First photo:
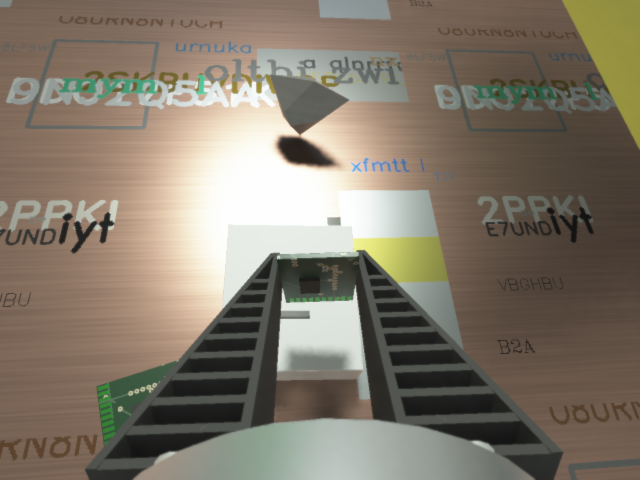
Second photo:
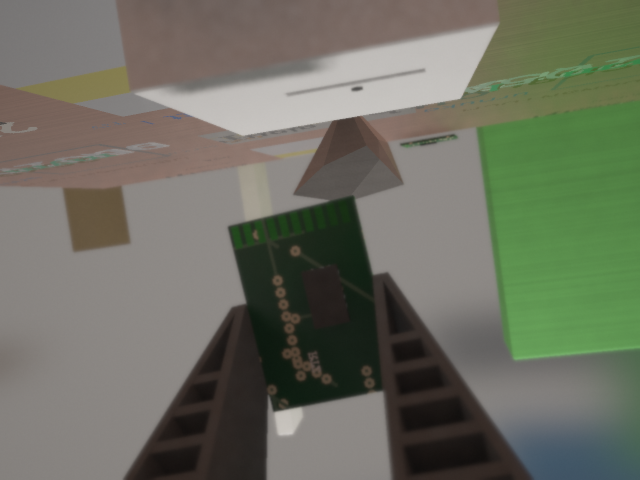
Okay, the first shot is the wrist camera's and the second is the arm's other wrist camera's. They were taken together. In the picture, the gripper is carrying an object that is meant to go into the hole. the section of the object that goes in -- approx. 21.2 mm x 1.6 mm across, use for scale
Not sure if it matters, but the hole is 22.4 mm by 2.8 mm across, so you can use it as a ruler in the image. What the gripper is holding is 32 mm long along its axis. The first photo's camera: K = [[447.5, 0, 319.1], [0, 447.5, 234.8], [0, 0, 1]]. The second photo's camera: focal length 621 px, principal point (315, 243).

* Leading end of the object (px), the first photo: (319, 299)
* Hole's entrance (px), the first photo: (278, 314)
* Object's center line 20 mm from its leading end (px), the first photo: (318, 273)
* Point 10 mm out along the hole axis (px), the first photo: (278, 305)
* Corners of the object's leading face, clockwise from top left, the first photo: (286, 298), (352, 296), (352, 300), (286, 303)
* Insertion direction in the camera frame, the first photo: [-0.08, 0.48, 0.87]
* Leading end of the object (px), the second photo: (290, 210)
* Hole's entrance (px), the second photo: (354, 82)
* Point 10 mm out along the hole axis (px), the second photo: (363, 145)
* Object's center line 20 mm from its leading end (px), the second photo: (319, 330)
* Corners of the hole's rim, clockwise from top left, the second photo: (284, 93), (425, 68), (425, 72), (287, 96)
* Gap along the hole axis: 18.5 mm
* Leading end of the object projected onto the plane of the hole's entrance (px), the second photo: (273, 95)
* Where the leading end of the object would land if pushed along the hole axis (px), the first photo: (315, 318)

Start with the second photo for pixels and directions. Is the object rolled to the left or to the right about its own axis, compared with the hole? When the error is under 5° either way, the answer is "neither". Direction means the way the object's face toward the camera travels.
neither

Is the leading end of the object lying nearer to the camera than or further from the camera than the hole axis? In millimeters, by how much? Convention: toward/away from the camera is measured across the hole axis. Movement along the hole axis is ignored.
0.3 mm further

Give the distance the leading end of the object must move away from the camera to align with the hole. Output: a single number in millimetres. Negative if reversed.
-0.3

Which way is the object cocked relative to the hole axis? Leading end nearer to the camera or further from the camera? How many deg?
1° further

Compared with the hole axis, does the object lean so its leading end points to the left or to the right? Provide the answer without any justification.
Left
